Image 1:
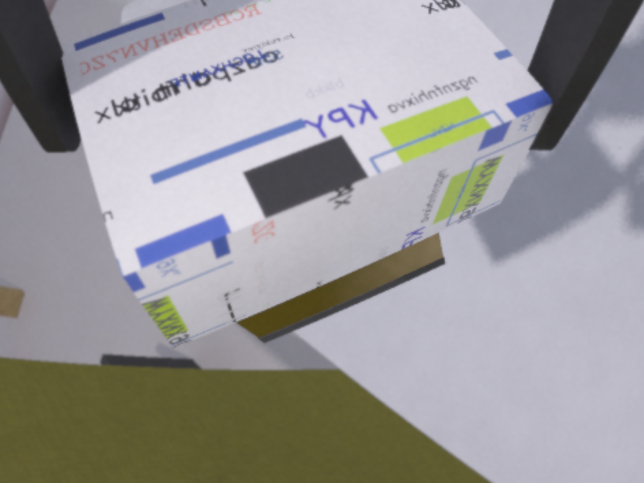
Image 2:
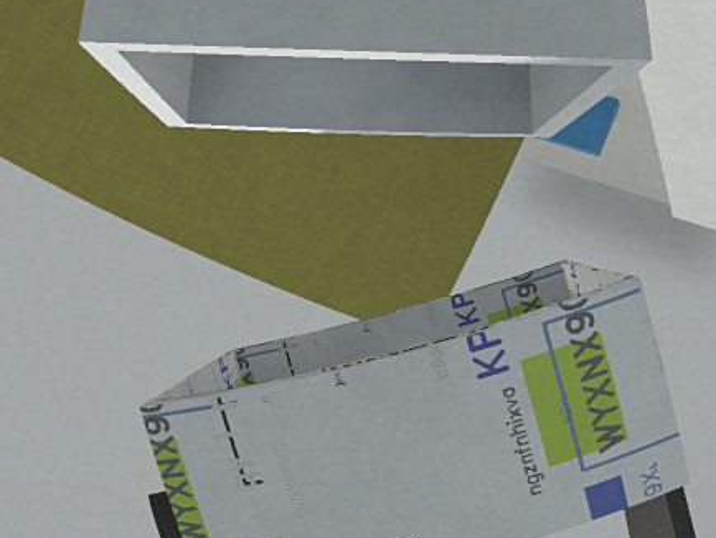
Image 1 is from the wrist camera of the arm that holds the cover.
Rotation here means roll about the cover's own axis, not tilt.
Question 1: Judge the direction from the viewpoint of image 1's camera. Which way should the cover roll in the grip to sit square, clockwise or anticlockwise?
clockwise
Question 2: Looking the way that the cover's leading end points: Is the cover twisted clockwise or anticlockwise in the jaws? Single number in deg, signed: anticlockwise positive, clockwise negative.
25
